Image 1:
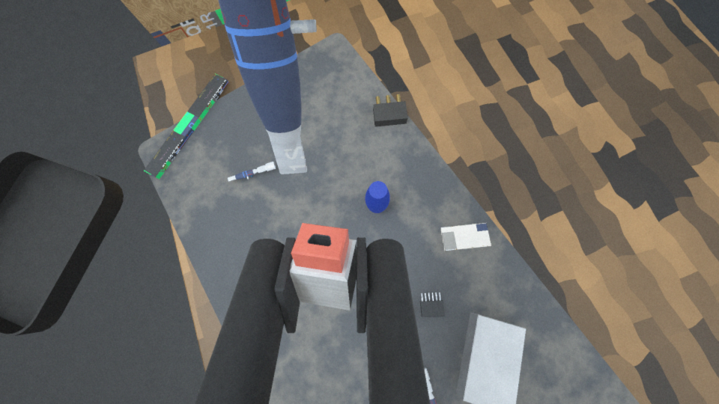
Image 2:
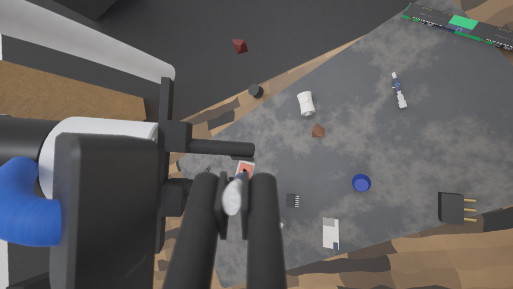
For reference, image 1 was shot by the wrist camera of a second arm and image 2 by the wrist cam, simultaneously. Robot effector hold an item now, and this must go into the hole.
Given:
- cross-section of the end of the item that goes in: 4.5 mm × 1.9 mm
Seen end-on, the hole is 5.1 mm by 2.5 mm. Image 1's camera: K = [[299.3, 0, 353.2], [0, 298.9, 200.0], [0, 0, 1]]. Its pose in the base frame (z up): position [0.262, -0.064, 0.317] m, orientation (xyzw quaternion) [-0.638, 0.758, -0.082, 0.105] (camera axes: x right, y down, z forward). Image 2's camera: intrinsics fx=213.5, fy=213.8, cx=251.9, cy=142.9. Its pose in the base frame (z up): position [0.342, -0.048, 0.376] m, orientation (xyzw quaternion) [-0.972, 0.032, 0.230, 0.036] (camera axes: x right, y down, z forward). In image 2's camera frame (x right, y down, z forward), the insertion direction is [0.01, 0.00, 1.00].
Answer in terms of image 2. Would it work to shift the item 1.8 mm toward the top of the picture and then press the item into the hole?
No. That move goes the wrong way. Roll the item 15° clockwise, as seen from its tail end. Move the item 1.8 mm toward the bottom of the picture. Then push it straight in.

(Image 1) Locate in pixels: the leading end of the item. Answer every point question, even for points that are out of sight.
[294, 169]

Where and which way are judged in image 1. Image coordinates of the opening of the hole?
[320, 239]

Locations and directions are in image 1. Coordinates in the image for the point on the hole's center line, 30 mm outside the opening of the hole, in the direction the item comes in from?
[296, 124]

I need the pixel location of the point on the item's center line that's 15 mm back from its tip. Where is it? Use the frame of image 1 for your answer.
[273, 83]

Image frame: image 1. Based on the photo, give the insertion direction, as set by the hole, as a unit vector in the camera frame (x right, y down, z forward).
[0.03, 0.66, 0.75]

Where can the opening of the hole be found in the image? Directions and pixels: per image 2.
[244, 172]

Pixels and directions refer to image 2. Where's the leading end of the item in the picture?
[241, 174]

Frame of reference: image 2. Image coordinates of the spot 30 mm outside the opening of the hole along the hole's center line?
[241, 180]

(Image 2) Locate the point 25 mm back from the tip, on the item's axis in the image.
[238, 183]

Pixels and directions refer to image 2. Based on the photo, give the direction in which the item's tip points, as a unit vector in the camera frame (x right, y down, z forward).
[0.01, 0.00, 1.00]

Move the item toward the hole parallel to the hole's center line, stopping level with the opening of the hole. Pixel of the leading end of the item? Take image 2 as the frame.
[243, 169]

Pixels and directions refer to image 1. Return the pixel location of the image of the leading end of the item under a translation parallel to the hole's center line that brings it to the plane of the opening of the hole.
[311, 241]
